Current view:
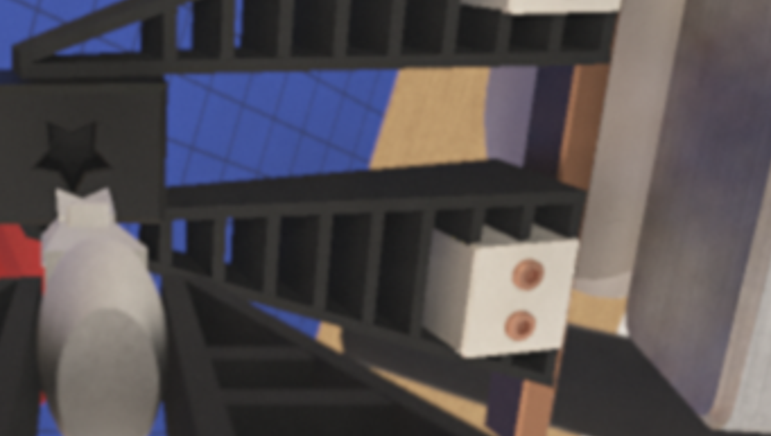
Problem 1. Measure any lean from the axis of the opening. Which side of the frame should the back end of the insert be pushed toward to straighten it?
Left

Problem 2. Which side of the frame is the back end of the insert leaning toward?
Right

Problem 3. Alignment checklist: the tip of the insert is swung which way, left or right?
left

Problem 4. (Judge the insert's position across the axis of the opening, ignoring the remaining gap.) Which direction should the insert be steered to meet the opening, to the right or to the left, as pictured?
It should be steered to the left.

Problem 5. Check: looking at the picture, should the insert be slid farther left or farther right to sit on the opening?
Farther left

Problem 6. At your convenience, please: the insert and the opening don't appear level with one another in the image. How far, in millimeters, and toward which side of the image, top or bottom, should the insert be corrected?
Toward the top, 2.7 mm
